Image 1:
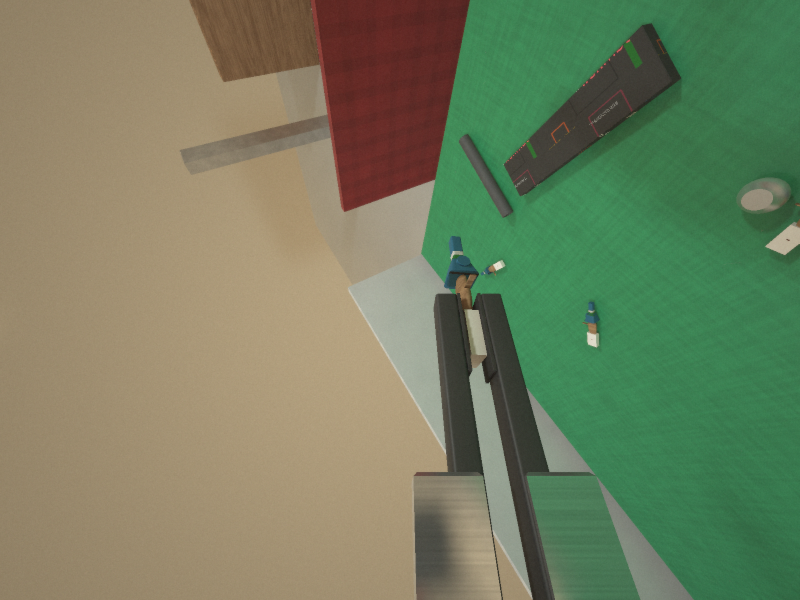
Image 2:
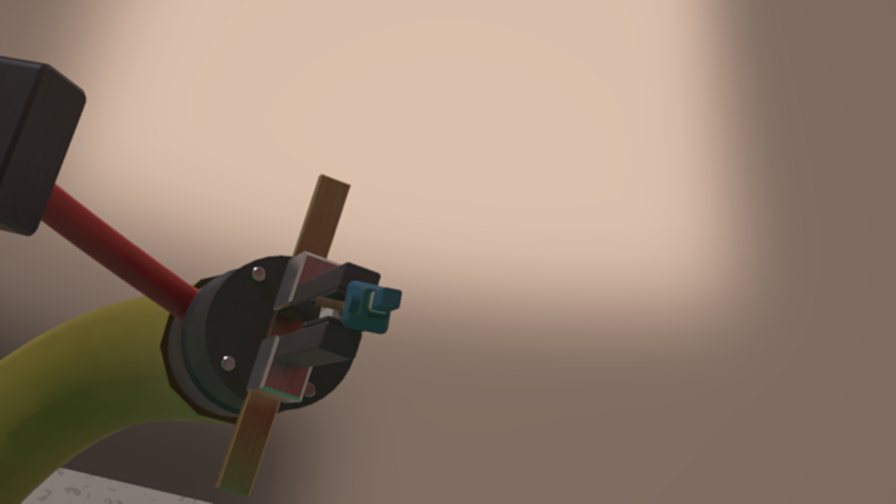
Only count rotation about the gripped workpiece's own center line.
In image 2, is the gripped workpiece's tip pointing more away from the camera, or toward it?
toward
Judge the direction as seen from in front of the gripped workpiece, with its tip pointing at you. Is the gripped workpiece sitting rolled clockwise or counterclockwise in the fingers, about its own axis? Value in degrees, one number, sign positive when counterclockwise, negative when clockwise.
7
